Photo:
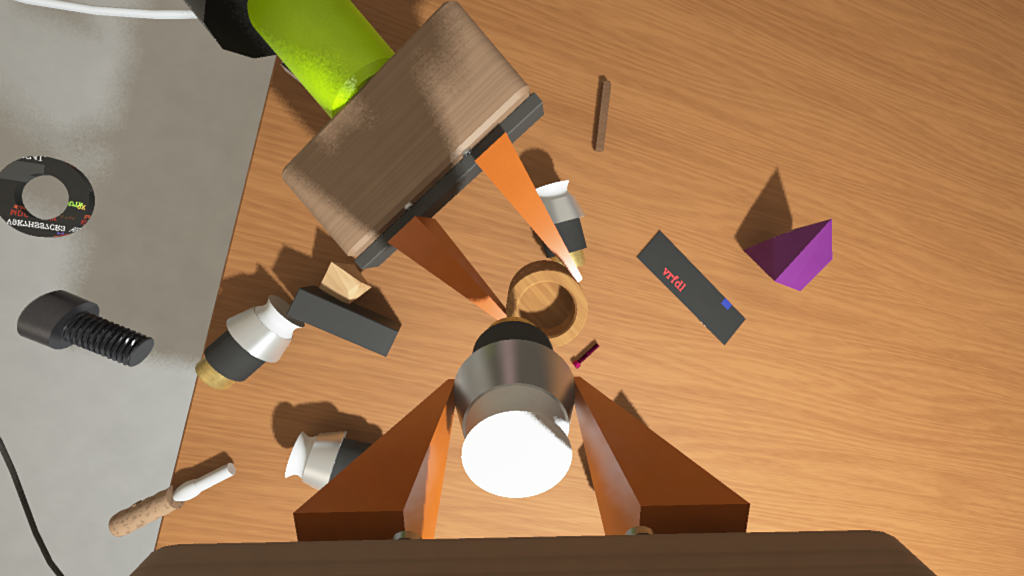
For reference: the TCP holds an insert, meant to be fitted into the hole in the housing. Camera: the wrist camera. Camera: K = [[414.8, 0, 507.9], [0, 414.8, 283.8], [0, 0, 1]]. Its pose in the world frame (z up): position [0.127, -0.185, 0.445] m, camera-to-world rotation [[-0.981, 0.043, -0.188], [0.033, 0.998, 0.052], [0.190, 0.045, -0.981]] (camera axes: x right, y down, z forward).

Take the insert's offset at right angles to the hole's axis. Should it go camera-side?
Yes.
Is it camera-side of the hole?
No.
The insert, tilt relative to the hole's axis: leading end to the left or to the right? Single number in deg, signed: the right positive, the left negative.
-2
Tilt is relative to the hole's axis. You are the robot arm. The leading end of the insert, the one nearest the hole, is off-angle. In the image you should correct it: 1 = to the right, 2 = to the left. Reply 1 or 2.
1
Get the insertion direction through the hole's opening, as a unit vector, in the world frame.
[-0.23, -0.16, -0.96]
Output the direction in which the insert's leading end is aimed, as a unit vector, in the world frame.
[-0.18, -0.31, -0.93]
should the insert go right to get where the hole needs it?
yes
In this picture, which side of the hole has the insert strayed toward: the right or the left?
It has strayed toward the left.
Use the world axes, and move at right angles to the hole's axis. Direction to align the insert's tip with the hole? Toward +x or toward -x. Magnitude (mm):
13.7 mm -x
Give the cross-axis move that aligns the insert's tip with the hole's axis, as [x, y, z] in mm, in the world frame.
[-13.7, -8.0, 4.6]
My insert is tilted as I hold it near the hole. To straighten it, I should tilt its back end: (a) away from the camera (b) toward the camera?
b
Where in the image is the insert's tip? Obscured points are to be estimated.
(512, 342)
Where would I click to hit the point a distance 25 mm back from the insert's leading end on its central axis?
(513, 379)
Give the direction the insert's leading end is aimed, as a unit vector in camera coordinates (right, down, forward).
[-0.01, -0.36, 0.93]
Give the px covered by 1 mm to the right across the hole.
2.4
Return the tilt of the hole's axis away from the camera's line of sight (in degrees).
16
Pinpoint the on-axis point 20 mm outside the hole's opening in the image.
(549, 324)
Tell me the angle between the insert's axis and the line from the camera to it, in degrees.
29
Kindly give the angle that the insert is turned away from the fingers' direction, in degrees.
7
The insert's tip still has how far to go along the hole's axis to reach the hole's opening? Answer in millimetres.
16.4 mm
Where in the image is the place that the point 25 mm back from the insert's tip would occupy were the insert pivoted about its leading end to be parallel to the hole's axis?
(510, 369)
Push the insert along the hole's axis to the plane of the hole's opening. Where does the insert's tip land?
(513, 329)
